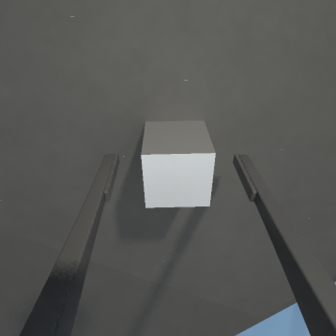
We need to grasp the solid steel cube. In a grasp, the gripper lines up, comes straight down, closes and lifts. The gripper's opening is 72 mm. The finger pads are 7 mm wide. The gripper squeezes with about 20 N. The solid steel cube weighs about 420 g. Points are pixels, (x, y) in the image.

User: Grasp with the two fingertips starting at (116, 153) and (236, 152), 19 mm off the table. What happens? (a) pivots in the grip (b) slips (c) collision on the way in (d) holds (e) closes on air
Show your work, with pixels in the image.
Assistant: Way in: clear.
The fingers overlap it by 19 mm from their tips.
Width at the pads: 37 mm
Once gripped, the pads press on it head-on.
Weight: about 420 g
Center of mass: (176, 162), 7 mm horizontally from the middle of where it's gripped
The pads can hold that.
Answer: d
